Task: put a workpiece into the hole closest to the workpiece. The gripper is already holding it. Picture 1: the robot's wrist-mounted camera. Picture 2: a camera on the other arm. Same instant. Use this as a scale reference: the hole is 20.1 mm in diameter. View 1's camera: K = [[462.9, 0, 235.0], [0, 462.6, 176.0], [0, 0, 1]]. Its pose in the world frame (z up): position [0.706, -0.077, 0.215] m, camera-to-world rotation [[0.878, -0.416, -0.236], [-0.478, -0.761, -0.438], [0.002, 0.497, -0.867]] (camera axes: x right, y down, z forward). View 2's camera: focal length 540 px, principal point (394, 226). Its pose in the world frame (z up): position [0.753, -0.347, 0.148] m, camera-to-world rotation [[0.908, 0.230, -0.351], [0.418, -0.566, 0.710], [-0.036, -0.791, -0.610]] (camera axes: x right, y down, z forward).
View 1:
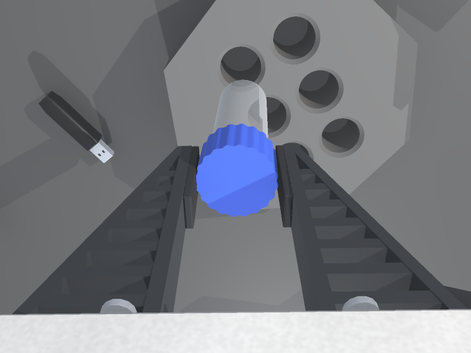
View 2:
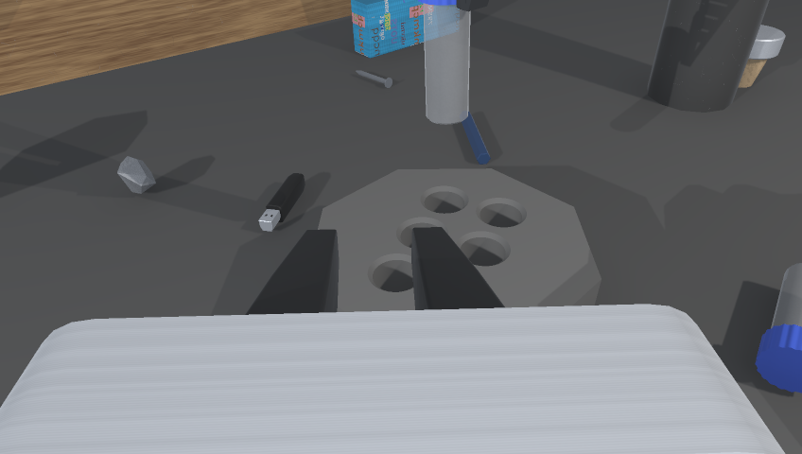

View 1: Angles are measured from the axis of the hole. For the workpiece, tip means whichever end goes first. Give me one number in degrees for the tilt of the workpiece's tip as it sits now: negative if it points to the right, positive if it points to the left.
-2.6°

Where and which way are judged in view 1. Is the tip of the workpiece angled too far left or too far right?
Too far right

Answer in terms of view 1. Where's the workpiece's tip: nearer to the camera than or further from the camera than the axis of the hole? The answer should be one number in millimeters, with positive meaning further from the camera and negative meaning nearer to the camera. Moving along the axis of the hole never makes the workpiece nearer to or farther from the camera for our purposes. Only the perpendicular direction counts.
0
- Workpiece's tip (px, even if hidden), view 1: (243, 101)
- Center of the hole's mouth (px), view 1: (240, 68)
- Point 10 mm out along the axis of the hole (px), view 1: (240, 74)
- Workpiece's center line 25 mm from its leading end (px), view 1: (241, 126)
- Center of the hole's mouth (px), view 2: (444, 199)
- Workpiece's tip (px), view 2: (447, 116)
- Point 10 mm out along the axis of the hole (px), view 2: (444, 182)
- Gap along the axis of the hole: 45 mm
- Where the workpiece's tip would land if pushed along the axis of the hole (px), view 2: (445, 199)
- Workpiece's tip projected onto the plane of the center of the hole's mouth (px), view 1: (241, 68)
